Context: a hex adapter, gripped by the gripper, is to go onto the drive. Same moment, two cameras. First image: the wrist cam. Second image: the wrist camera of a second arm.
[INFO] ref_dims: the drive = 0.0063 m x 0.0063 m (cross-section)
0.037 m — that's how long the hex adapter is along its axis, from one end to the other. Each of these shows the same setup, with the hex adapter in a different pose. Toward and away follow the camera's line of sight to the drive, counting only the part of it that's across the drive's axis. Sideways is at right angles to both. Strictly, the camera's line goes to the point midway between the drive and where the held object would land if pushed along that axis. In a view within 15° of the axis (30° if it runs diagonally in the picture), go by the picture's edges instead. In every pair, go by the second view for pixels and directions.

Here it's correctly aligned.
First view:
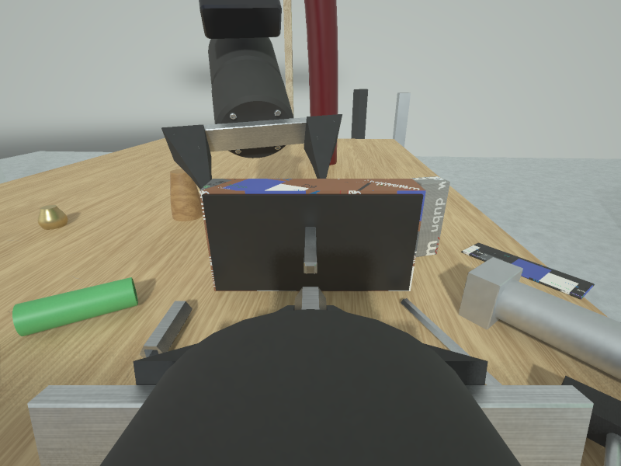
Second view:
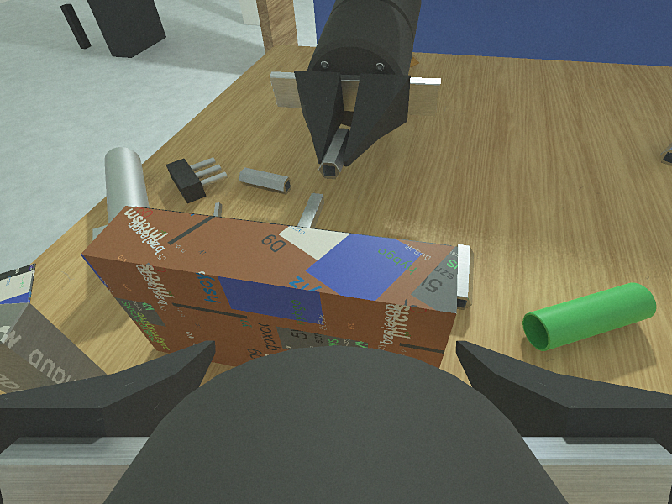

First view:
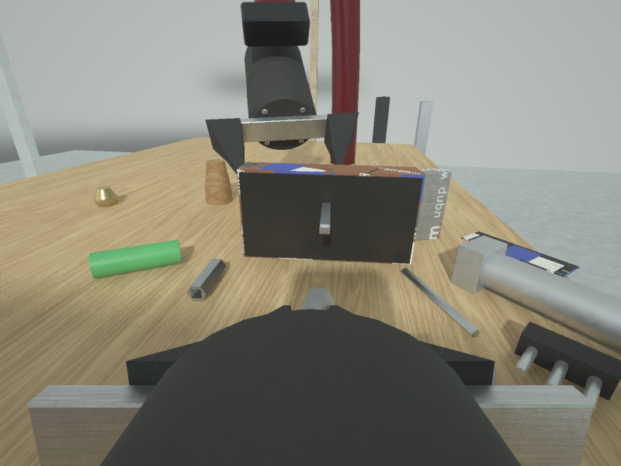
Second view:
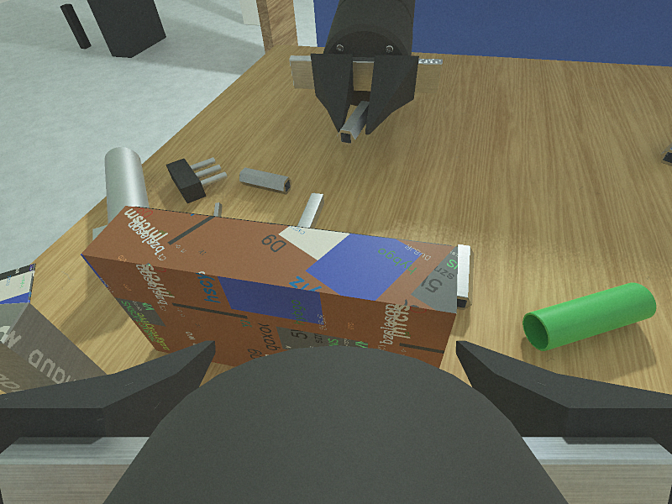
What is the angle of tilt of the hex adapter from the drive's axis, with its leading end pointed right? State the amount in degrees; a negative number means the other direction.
-8.3

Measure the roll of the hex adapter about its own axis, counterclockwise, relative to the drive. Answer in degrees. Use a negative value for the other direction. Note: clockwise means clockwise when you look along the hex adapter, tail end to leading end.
-0.4

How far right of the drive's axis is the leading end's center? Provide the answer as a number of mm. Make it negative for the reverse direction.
+1.7

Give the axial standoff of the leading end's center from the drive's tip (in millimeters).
64.7 mm

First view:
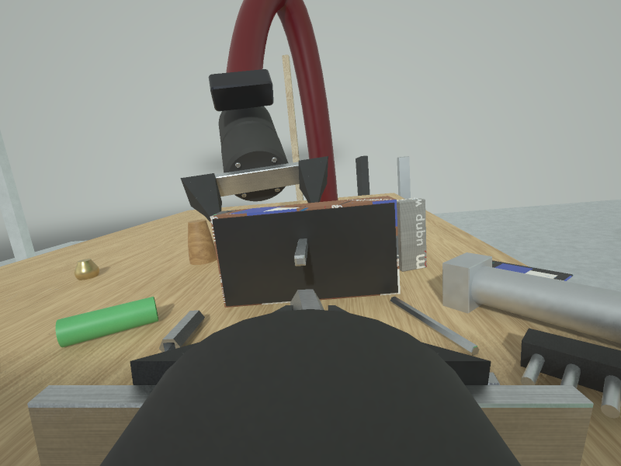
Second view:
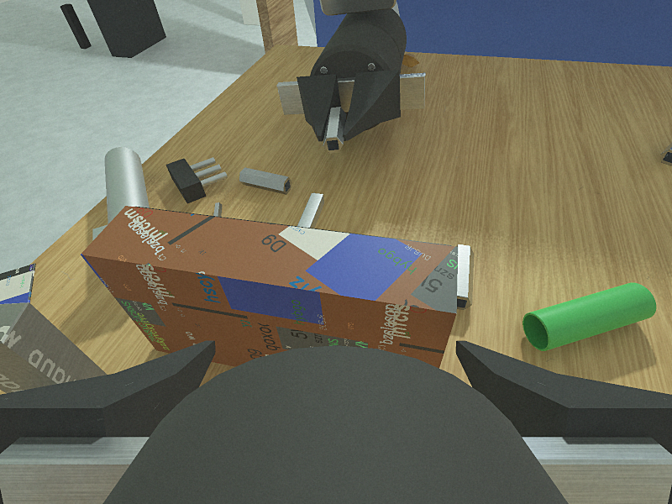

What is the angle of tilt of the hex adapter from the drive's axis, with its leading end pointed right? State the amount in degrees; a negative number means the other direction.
+8.9

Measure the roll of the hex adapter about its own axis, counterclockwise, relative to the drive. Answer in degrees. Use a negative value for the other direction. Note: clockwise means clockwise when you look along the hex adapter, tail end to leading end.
-5.6

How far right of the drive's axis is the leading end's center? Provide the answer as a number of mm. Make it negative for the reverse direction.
-3.8

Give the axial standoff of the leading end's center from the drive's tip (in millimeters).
52.1 mm
